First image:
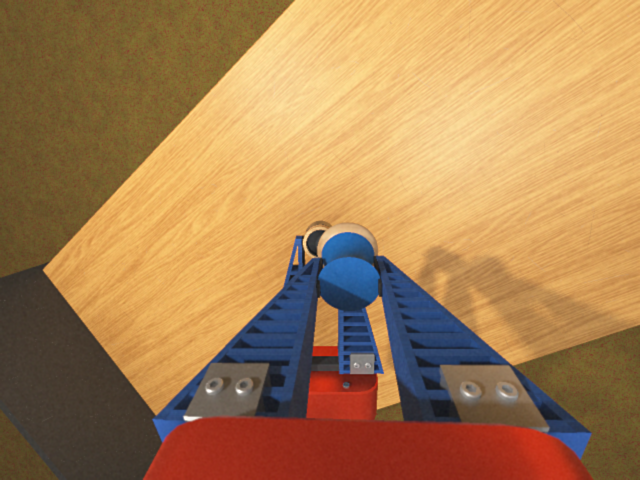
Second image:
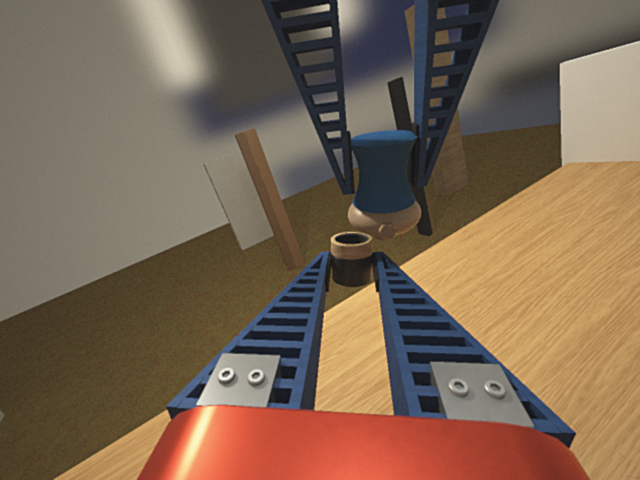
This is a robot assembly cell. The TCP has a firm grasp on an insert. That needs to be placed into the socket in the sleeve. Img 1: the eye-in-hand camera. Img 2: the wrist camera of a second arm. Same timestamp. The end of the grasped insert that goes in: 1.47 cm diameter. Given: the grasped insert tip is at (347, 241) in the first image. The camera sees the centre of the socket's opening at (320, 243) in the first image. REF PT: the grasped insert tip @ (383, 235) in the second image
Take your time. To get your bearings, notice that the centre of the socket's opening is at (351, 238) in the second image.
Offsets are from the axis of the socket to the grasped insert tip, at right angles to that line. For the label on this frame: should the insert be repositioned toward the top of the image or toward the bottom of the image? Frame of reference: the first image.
Bottom
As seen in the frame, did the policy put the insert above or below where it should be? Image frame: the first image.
Above
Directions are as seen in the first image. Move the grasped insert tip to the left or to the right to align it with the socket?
Left
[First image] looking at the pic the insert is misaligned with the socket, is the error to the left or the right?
to the right
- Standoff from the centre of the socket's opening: 1.2 mm
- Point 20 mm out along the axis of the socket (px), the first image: (320, 252)
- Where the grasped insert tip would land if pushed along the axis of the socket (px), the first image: (347, 241)
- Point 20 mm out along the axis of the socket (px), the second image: (351, 201)
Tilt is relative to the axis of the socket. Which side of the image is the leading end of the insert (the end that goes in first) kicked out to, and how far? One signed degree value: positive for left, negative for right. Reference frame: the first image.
-3°
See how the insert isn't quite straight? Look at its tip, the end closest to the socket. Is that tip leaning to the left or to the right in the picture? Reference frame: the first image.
Right
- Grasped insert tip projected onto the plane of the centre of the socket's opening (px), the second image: (383, 237)
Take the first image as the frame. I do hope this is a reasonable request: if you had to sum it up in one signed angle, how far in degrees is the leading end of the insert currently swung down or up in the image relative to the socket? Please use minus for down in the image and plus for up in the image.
+11°
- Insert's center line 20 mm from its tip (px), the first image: (347, 256)
